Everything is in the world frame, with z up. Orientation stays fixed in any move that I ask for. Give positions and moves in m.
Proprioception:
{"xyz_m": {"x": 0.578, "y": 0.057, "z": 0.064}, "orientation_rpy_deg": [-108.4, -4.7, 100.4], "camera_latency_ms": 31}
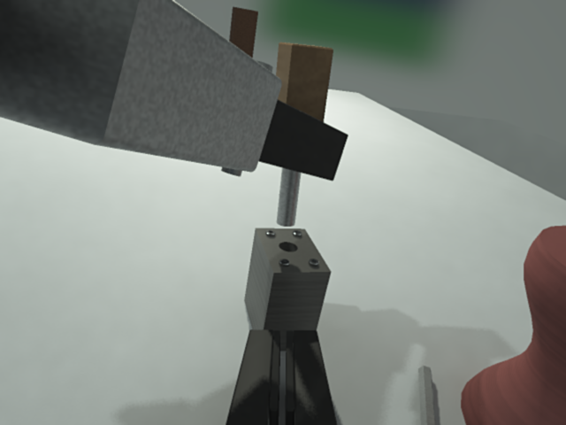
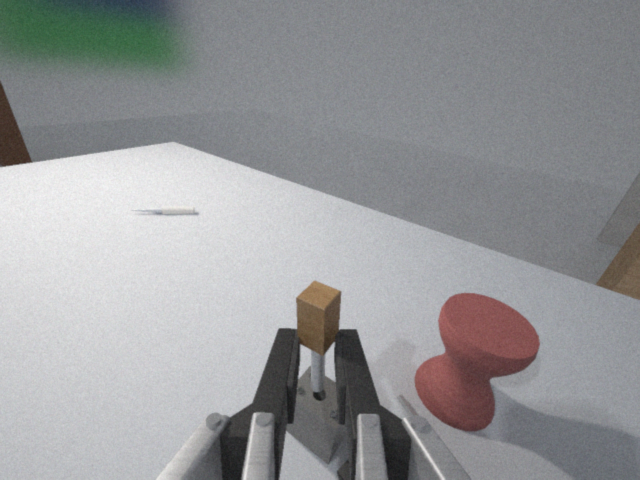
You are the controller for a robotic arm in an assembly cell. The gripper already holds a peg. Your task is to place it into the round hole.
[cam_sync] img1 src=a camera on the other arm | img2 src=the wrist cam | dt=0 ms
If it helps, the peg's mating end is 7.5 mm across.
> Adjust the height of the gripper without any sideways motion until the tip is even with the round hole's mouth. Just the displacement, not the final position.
{"x": 0.000, "y": 0.000, "z": -0.011}
